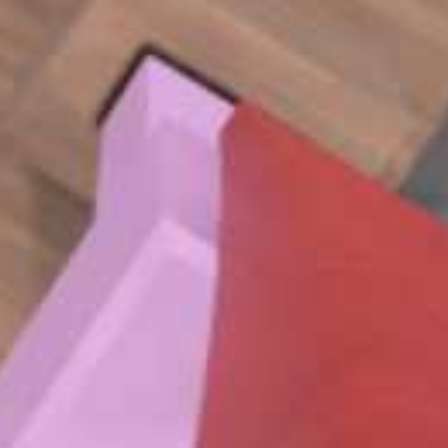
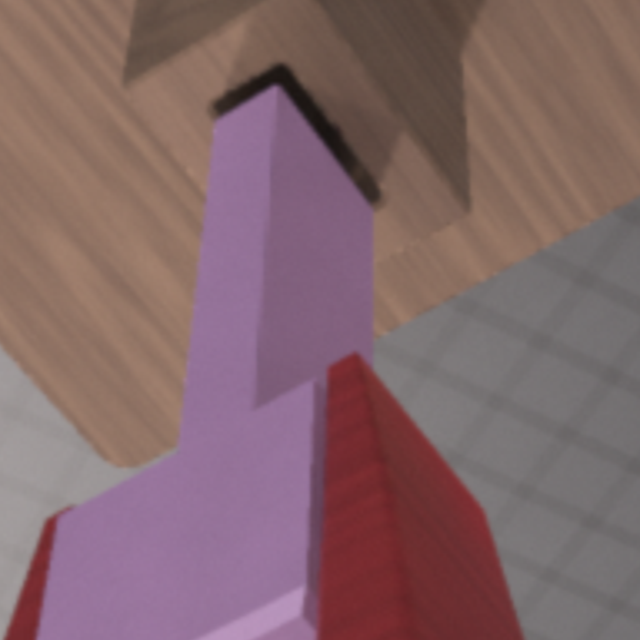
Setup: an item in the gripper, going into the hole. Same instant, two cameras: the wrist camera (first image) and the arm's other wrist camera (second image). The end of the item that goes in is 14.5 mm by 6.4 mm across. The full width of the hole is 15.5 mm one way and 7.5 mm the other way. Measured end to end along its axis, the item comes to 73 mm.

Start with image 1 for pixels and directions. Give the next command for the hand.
It's lined up and straight, so push it straight in.
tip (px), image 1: (207, 140)
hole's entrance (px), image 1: (204, 138)
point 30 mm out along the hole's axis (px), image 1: (209, 247)
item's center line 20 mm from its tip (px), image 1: (212, 211)
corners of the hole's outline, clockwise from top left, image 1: (144, 44), (317, 151), (264, 231), (92, 126)
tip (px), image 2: (295, 168)
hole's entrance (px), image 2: (299, 153)
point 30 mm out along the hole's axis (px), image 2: (289, 353)
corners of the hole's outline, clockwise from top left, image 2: (209, 106), (283, 62), (386, 199), (314, 240)
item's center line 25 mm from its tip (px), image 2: (285, 332)
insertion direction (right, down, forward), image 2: [0.00, -0.61, 0.79]
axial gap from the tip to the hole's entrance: 2.0 mm
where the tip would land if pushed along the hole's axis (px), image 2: (295, 156)
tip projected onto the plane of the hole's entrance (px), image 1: (207, 134)
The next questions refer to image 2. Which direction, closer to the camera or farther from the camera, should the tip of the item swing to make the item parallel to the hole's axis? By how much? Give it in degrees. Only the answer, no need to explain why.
0°
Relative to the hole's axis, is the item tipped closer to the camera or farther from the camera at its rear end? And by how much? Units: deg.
0°
